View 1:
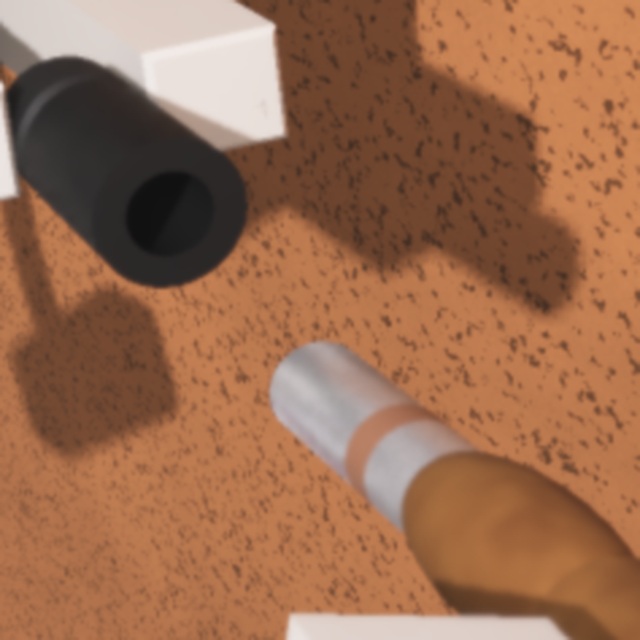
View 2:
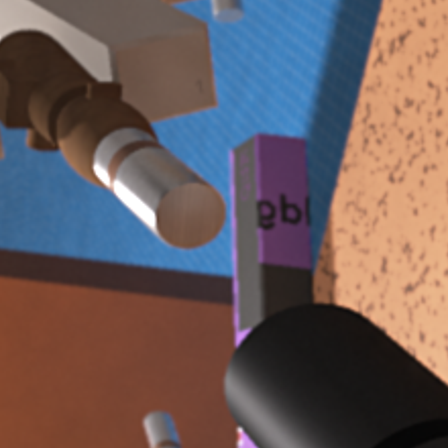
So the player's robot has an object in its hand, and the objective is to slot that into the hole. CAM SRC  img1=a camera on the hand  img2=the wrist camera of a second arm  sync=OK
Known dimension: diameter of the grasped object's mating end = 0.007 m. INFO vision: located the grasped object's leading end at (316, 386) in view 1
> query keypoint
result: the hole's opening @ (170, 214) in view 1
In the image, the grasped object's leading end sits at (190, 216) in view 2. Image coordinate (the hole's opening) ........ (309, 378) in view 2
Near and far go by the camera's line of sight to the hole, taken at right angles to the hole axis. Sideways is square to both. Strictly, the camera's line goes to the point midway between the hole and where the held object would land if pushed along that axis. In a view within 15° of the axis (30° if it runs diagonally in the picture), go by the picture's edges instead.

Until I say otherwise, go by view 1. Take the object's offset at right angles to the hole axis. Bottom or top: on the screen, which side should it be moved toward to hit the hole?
top

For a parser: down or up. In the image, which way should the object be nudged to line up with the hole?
up

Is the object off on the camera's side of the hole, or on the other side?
the other side

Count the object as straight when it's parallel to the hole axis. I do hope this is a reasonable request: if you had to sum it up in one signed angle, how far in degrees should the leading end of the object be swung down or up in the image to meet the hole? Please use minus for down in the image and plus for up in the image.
+2°

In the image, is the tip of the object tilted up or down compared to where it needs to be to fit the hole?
down
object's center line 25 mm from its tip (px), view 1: (547, 580)
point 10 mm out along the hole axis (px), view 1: (224, 261)
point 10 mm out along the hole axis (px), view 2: (249, 319)
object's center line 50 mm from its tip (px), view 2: (34, 75)
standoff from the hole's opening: 23 mm
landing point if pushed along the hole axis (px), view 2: (316, 331)
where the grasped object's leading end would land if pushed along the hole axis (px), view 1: (176, 259)
